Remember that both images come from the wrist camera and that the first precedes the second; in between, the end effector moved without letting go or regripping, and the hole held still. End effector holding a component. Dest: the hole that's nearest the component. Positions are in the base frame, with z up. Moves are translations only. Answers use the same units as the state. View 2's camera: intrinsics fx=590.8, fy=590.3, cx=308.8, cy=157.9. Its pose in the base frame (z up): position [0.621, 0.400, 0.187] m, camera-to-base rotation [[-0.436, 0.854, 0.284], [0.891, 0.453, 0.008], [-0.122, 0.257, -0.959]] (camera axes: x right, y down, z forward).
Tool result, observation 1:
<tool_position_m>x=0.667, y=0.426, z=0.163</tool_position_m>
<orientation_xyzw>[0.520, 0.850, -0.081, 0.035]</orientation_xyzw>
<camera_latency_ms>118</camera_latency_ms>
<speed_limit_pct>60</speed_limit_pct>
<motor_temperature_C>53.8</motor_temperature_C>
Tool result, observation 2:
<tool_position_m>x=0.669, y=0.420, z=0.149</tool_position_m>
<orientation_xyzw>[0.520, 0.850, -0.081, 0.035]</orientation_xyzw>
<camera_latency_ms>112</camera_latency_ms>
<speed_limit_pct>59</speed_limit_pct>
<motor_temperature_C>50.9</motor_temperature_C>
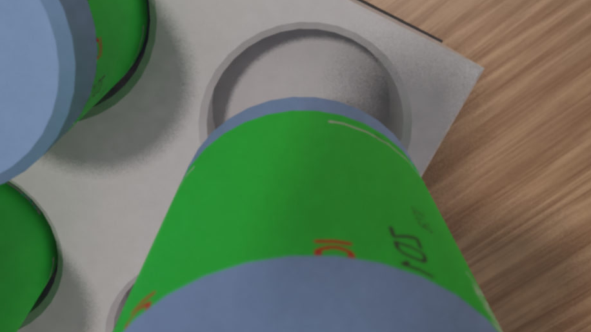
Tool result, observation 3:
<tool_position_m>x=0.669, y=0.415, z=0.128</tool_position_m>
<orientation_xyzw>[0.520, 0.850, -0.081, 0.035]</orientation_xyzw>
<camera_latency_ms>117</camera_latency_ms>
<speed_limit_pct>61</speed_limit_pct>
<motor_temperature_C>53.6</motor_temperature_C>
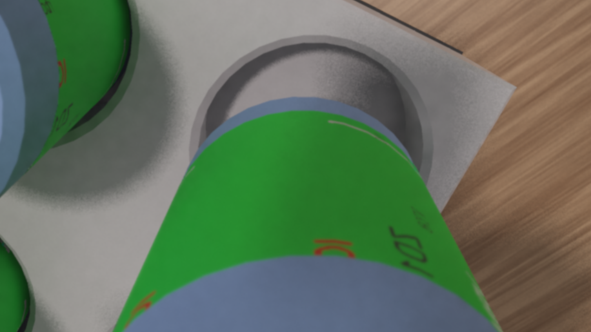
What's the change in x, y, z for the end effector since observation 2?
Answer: x=0.000, y=-0.005, z=-0.021

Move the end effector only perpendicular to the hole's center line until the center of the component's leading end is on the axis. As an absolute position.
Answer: x=0.663, y=0.416, z=0.128
